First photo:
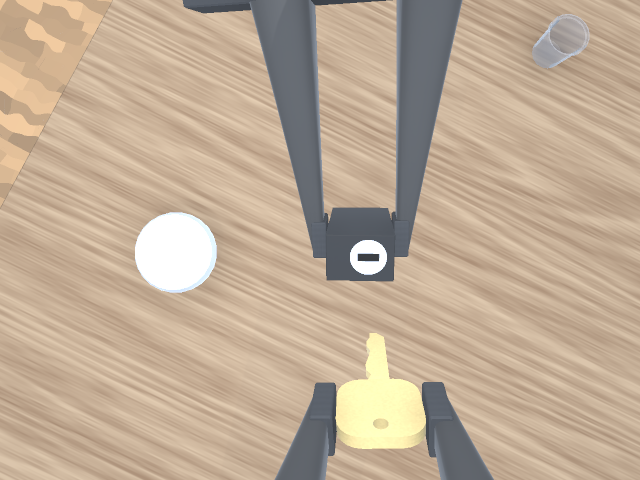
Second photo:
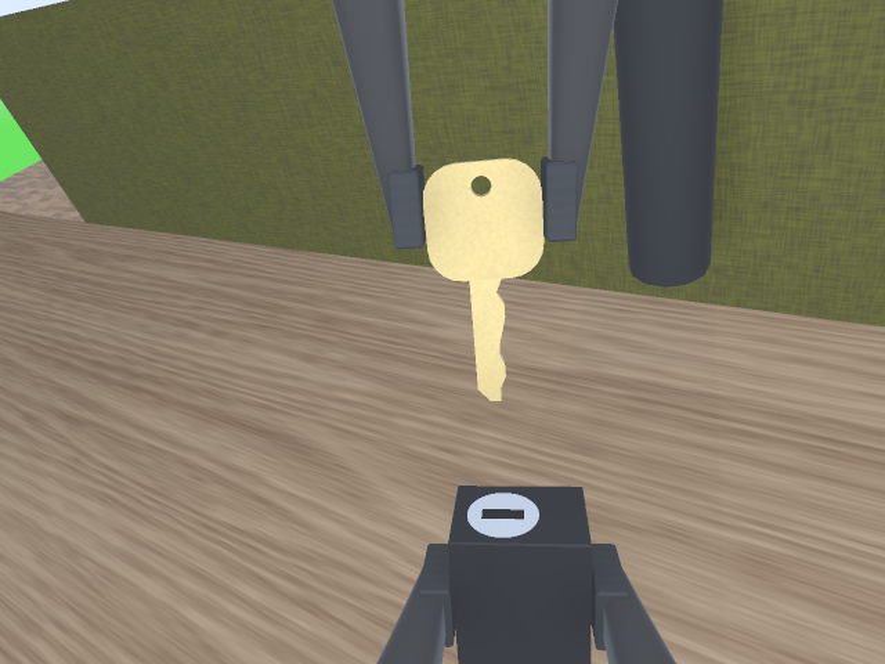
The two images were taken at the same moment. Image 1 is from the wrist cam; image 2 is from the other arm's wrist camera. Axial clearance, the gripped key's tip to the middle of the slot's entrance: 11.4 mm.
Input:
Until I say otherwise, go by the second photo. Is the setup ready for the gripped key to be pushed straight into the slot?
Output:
No. Twist the gripped key 3° clockwise, as seen from its rear end. Shift the gripped key 25.7 mm toward the camera. Then slide it straight in.
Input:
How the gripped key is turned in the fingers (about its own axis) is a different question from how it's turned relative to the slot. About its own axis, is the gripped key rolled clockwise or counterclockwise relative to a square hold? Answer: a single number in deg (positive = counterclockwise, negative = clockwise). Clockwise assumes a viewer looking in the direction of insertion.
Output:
0
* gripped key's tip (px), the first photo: (372, 336)
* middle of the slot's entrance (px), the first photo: (368, 257)
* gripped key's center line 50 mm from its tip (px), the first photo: (382, 440)
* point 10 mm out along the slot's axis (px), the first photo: (368, 267)
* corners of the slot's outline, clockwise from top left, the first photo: (357, 253), (379, 253), (379, 261), (357, 261)
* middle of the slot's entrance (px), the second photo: (502, 514)
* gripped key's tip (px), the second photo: (496, 398)
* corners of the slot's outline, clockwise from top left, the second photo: (482, 509), (524, 509), (524, 519), (481, 518)
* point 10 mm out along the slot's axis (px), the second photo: (500, 468)
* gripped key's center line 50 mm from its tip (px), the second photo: (479, 165)
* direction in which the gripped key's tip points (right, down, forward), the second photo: [0.09, 0.94, 0.32]
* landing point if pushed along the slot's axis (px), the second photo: (498, 443)
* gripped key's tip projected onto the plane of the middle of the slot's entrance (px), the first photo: (372, 320)
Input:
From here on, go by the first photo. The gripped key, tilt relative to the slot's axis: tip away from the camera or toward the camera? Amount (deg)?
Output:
toward, 1°
